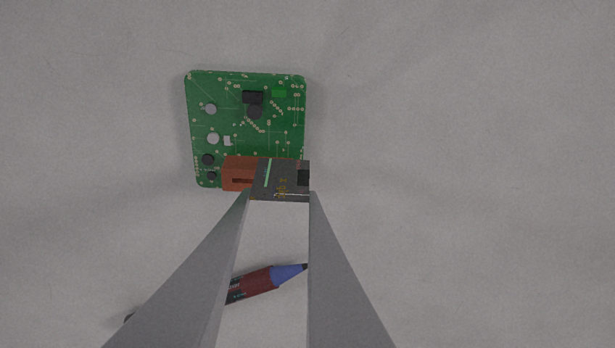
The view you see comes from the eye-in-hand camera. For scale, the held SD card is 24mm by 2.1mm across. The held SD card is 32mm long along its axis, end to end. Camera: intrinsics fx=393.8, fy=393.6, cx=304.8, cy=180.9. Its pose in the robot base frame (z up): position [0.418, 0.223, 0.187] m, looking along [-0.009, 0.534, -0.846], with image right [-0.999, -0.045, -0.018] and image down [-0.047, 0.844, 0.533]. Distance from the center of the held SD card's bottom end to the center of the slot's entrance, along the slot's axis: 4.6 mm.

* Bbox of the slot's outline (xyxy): [231, 178, 281, 185]

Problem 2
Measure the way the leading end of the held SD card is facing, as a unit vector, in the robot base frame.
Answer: [0.00, 0.00, -1.00]

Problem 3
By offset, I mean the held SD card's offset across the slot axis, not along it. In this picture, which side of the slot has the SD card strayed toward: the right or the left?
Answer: It has strayed toward the right.
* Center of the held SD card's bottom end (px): (284, 160)
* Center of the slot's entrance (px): (256, 181)
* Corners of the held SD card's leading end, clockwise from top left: (258, 157), (309, 160), (309, 163), (258, 161)
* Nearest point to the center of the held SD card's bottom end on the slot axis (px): (255, 186)
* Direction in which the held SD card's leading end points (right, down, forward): [0.02, -0.53, 0.85]

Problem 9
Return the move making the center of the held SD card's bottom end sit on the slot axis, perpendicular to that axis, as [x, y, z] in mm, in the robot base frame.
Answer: [13.9, 15.3, 0.0]

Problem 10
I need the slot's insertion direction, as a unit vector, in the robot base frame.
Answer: [0.00, 0.00, -1.00]

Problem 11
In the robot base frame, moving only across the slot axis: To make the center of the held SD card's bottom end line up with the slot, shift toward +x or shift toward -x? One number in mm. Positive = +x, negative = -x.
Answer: 13.9
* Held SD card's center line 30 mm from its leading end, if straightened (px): (279, 196)
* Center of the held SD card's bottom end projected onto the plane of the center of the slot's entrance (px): (284, 156)

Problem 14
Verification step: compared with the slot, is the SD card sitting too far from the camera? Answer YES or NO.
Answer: NO

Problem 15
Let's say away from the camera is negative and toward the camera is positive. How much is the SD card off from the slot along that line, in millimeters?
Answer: +17.3 mm

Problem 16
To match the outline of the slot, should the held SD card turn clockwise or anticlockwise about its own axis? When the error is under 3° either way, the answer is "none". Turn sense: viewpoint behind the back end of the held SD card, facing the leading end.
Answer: none

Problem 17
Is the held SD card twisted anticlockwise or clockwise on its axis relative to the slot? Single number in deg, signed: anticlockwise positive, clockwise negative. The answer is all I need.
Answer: 0.0
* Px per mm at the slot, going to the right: 2.0
